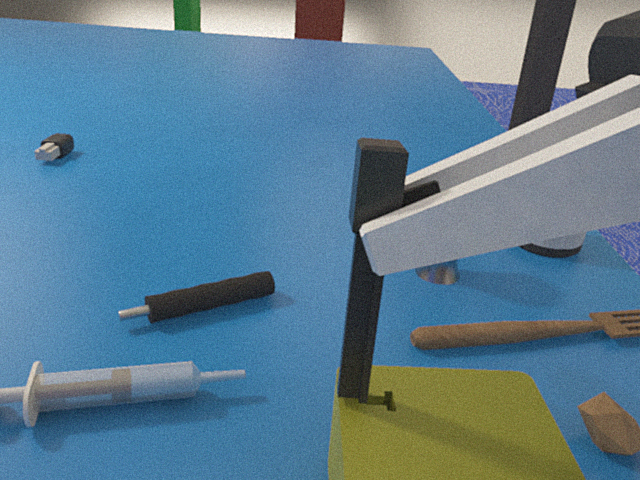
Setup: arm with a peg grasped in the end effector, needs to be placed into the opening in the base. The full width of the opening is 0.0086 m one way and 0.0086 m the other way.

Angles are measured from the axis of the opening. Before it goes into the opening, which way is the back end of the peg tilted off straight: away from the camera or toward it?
The back end is tilted 6° away from the camera.
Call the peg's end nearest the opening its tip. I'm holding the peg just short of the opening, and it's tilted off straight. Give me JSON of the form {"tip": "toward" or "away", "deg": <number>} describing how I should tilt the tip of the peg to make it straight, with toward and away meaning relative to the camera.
{"tip": "away", "deg": 6}
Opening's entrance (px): (379, 400)
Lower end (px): (351, 394)
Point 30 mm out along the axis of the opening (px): (392, 315)
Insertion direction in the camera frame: [-0.06, 0.89, 0.45]
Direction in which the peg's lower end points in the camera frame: [-0.08, 0.93, 0.35]
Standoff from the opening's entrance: 1.7 mm
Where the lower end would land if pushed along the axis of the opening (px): (350, 398)
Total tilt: 6°
